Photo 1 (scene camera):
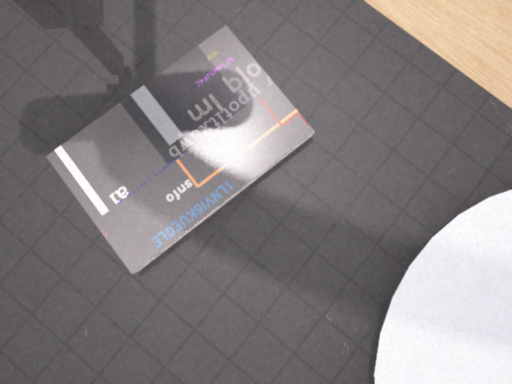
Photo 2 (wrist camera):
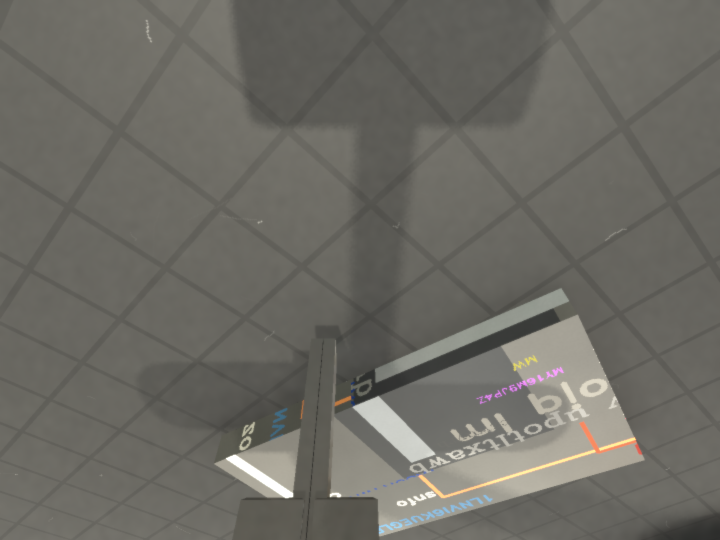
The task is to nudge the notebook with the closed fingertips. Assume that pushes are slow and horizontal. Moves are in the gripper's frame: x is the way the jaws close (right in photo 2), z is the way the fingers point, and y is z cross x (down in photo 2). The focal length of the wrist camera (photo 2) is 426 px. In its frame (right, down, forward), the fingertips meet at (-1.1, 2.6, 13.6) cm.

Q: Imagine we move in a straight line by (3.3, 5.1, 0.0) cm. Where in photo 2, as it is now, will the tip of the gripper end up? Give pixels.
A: (413, 440)

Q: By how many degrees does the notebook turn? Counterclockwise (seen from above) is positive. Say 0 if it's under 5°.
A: 0
